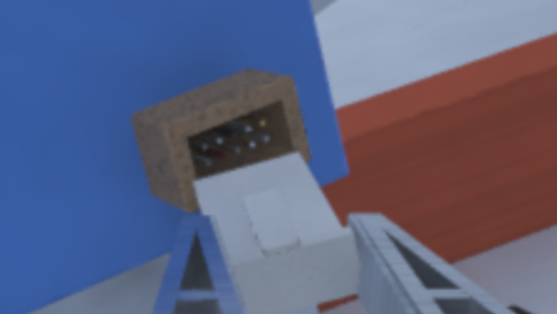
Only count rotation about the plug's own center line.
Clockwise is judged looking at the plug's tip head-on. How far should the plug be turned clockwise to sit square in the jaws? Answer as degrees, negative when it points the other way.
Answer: -16
